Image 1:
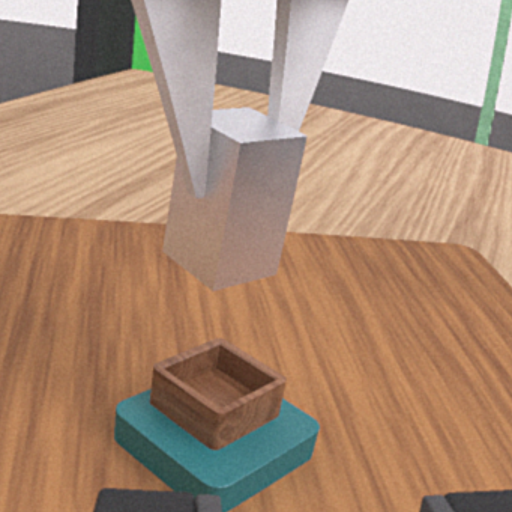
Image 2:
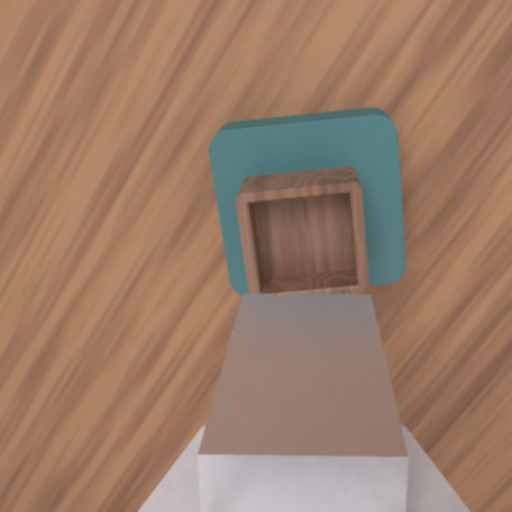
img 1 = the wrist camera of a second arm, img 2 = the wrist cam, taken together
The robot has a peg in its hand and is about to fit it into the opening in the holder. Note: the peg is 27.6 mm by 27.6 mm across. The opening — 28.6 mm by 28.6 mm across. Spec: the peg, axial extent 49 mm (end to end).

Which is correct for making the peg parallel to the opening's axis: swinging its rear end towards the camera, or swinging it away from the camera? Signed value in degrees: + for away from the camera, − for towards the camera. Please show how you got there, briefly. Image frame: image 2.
Tip at [306, 352]
30 mm back along its center line: [304, 446]
If it were straight, that would be at [306, 456]
The difference has a component of 10.0 px towards the camera
At about 4.81 px/mm, that's 10.0 / 4.81 = 2.1 mm
Its rear end leans asin(2.1 / 30) = 4° that way, so its tip points away from the camera
Final answer: 4

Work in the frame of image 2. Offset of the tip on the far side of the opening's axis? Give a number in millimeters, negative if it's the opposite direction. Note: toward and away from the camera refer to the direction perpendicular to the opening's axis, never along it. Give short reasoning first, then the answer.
Image 2: tip at [306, 352], opening at [304, 246]
Image 1: tip at [219, 262], opening at [220, 372]
Let g be the gap along the axis, d the offset away from image 2's camera, and s the offset to the right in image 2
s ≈ 0.8 mm
In image 2 it looks 23.2 mm out along the axis: 0.41 g + 0.91 d - 0.01 s = 23.2
In image 1 it looks 36.0 mm out along the axis: 0.83 g + 0.4 d - 0.38 s = 36.0
Solving: g = 40.2 mm, d = 7.4 mm
Final answer: 7.4

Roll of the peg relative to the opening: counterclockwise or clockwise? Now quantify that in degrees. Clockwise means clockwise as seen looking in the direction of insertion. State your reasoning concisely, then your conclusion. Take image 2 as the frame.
Across its tip, its midline runs from [244, 351] to [369, 352]
Matched to the opening, that would run from [244, 357] to [368, 346]
So it's rolled about 6° clockwise
Final answer: clockwise, 6°
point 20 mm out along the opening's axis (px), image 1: [227, 324]
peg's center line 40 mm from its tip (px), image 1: [240, 150]
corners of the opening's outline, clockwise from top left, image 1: [163, 366], [220, 343], [276, 378], [220, 406]
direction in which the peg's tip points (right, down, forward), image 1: [-0.12, 0.88, 0.46]
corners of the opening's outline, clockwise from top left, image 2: [247, 204], [350, 193], [358, 286], [260, 295]
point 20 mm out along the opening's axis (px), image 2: [303, 279]
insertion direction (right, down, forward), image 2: [0.01, -0.29, 0.96]
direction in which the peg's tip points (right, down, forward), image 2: [0.02, -0.22, 0.97]
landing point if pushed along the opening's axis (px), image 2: [306, 270]
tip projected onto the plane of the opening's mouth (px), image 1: [205, 363]

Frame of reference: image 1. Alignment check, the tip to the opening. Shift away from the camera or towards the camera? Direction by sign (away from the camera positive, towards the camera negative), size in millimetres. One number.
-5.0

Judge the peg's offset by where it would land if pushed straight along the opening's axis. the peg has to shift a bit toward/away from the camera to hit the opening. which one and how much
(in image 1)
toward, 5.0 mm
